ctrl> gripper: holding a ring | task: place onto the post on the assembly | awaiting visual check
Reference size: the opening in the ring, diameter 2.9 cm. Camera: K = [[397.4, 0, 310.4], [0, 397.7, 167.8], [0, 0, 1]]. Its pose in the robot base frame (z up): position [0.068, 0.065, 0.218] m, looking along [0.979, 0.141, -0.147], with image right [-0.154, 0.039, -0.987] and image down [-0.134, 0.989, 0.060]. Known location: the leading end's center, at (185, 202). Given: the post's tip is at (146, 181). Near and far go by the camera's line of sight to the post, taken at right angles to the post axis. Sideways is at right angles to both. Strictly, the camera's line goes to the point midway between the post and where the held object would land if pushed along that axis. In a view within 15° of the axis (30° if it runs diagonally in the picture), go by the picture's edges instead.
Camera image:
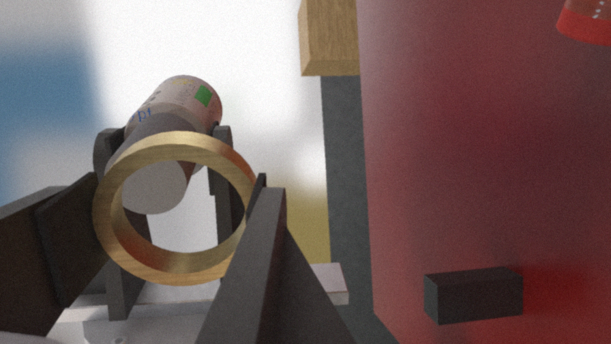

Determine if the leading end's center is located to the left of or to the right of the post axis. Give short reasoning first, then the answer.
Leading end at (185, 202), post at (146, 181)
Gap along the axis ≈ 12.5 mm
Pushed straight on, it lands at (194, 177)
Its miss has a component of 42.3 px to the right
Scale that way ≈ 3.89 px/mm
Offset = 42.3 / 3.89 = 10.9 mm
=> right
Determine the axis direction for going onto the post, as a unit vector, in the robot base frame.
[0.94, -0.33, -0.07]
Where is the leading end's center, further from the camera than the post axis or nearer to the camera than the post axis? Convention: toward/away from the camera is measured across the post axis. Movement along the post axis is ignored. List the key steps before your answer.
Leading end at (185, 202), post at (146, 181)
Gap along the axis ≈ 12.5 mm
Pushed straight on, it lands at (194, 177)
Its miss has a component of 21.8 px nearer to the camera
Scale that way ≈ 3.22 px/mm
Offset = 21.8 / 3.22 = 6.8 mm
=> nearer
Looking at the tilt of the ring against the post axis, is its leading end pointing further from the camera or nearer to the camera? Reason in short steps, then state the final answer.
If it were straight, the ring would be seen about 34° from end-on
It's seen about 29° from end-on
Its tail end leans 34 - 29 = 5° nearer to the camera, so its leading end points further from the camera
=> further
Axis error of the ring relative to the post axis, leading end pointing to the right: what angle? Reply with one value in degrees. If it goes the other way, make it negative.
-1
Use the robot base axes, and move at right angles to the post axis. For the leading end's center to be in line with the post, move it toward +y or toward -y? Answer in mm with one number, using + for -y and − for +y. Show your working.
Move to the right ≈ -10.9 mm, along [0.10, 0.47, -0.88]
Move further from the camera ≈ 6.8 mm, along [0.32, 0.82, 0.48]
y: -10.9 × 0.47 + 6.8 × 0.82 = 0.5 mm
=> -0.5
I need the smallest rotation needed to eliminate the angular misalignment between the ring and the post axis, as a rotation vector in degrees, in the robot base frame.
[1, 3, -4]
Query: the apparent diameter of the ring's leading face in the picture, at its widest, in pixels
156 px
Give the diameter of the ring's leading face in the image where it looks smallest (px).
132 px
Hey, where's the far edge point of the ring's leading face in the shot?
(158, 259)
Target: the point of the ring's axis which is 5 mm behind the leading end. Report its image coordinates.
(182, 212)
